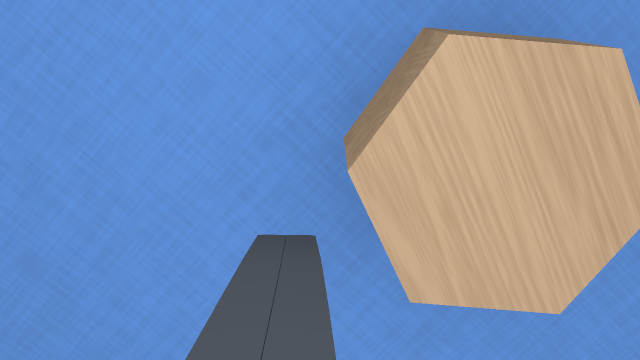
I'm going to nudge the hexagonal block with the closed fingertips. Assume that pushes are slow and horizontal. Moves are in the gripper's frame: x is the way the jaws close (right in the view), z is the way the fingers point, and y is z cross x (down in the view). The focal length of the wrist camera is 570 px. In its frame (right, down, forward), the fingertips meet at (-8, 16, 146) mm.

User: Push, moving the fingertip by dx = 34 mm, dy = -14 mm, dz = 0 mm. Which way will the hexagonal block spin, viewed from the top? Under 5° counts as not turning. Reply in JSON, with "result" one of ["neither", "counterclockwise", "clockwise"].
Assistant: {"result": "neither"}

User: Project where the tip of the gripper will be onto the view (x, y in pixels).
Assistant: (424, 192)

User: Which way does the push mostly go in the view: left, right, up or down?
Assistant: right

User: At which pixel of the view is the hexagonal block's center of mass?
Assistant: (488, 164)

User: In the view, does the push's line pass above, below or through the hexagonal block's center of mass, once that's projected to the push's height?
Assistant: Through it
